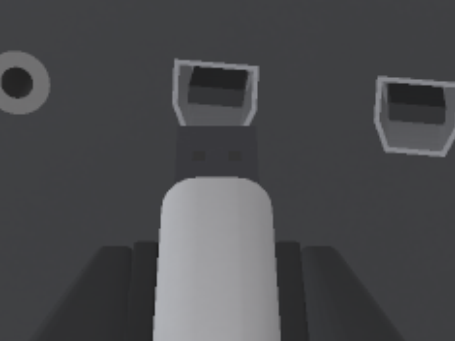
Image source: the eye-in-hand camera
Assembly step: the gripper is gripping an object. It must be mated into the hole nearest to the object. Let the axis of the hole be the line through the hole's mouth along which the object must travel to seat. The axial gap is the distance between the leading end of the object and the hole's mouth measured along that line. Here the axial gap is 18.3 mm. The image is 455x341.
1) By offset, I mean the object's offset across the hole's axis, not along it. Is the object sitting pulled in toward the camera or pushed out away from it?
Pulled in toward the camera, 2.5 mm.

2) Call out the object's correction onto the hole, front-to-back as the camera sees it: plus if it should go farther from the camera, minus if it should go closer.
+2.5 mm

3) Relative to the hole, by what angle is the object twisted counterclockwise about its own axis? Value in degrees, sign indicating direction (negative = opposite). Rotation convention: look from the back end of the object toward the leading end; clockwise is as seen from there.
2

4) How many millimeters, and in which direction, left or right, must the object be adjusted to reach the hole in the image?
1.6 mm, left

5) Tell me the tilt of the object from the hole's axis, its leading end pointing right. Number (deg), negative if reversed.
-7

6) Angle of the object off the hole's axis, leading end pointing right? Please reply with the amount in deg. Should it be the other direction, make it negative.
-7

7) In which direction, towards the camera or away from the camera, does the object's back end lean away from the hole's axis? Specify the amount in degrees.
away, 5°

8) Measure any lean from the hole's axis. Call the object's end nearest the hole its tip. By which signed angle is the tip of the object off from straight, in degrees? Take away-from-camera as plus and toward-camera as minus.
-5°
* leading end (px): [216, 155]
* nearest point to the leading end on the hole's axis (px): [196, 173]
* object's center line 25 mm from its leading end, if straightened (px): [187, 292]
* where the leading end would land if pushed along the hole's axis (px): [232, 83]
